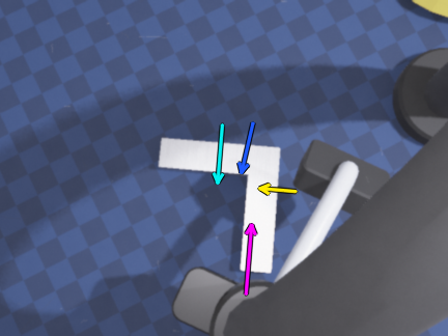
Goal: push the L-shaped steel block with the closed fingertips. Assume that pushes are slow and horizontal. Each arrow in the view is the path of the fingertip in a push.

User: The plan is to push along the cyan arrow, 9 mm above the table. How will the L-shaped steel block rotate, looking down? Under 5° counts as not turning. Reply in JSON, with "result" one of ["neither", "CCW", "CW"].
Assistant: {"result": "CCW"}
